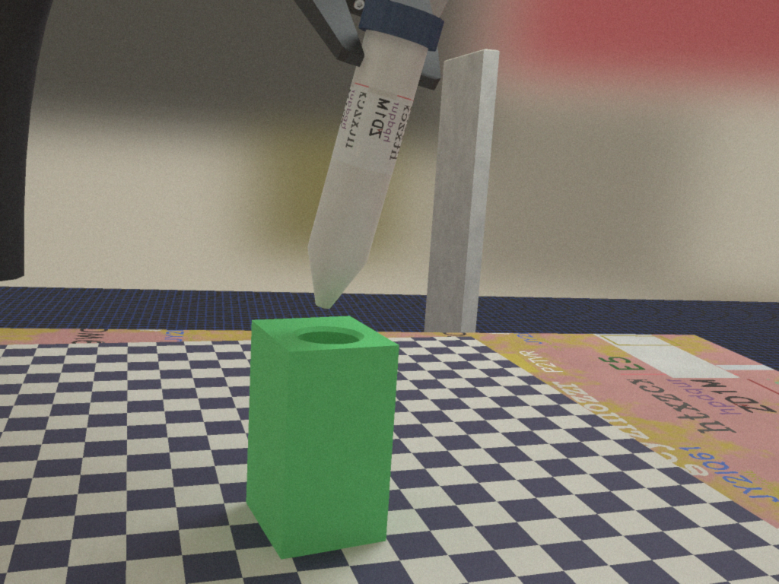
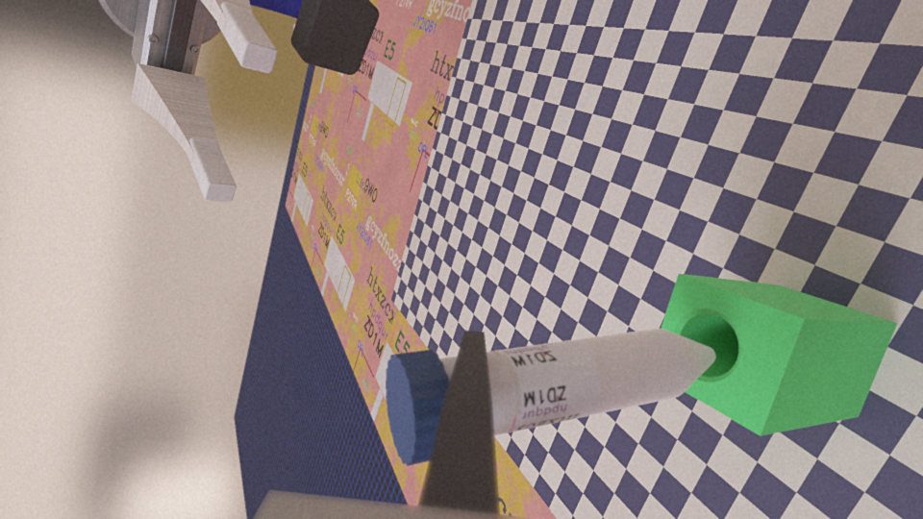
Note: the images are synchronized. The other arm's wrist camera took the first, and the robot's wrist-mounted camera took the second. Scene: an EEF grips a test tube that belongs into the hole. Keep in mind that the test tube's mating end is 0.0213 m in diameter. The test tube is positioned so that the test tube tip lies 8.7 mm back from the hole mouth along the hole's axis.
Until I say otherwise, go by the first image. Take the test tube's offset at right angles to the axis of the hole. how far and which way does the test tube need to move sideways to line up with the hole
2.4 mm right

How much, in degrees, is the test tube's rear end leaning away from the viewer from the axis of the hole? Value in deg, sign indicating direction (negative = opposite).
-3.0

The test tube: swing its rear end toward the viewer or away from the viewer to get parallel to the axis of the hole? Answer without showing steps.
away

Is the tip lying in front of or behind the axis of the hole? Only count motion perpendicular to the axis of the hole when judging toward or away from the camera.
behind

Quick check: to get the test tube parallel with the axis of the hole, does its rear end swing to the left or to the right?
left
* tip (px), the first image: (322, 305)
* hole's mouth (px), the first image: (328, 334)
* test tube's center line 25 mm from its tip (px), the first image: (341, 238)
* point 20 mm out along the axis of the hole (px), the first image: (331, 278)
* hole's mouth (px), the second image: (704, 344)
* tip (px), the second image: (708, 355)
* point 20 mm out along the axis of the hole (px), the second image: (668, 345)
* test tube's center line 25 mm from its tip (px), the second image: (648, 365)
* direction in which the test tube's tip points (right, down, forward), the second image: [0.92, -0.05, 0.38]
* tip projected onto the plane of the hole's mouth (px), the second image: (723, 354)
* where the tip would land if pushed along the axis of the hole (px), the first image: (321, 329)

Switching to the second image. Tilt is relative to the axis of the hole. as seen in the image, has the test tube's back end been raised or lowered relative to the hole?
it's been lowered.
